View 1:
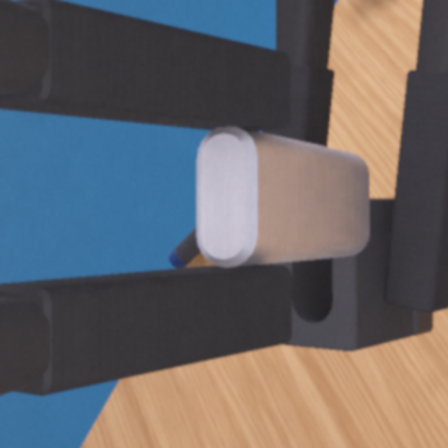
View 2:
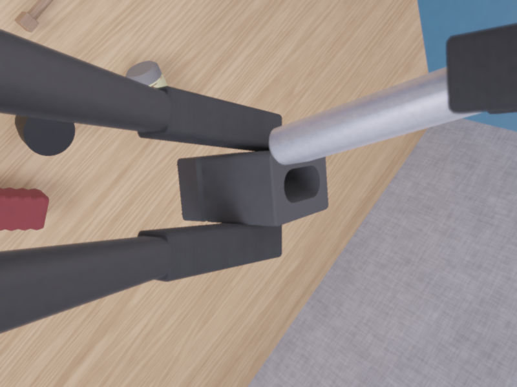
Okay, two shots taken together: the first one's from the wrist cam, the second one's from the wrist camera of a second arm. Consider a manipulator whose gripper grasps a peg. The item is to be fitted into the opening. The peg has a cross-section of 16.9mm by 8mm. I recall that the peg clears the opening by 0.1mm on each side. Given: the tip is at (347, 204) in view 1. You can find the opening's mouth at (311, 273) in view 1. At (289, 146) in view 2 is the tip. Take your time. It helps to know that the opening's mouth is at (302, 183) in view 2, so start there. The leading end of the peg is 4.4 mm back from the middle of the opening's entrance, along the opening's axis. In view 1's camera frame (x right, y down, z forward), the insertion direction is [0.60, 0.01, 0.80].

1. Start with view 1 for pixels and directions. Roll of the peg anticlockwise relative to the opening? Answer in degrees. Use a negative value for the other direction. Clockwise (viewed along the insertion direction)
0
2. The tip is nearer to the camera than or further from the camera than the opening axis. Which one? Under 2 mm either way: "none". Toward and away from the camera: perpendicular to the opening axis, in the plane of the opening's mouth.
nearer
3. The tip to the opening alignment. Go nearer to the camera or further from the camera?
further
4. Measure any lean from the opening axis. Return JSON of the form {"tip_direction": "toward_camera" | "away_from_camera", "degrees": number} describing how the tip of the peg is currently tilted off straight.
{"tip_direction": "away_from_camera", "degrees": 11}
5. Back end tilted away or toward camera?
toward
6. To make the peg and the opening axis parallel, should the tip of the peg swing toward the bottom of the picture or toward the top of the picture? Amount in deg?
0°
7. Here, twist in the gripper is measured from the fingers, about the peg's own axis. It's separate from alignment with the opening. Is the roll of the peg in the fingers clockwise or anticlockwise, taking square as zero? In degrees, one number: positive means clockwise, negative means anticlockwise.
0
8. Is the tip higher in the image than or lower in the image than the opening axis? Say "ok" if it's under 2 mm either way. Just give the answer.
higher
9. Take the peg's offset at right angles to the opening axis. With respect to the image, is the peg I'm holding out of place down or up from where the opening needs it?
up
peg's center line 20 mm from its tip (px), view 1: (304, 201)
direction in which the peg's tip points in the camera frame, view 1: [0.43, 0.03, 0.90]
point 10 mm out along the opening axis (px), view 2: (339, 183)
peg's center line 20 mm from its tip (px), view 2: (374, 119)
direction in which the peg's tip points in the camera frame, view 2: [-0.75, 0.19, 0.63]
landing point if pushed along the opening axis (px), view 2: (272, 147)
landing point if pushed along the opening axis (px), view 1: (360, 204)
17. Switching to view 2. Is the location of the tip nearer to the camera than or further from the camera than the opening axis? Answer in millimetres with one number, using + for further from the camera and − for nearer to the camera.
-12.5
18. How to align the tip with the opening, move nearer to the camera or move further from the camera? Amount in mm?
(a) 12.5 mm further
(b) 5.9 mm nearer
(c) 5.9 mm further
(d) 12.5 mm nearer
a
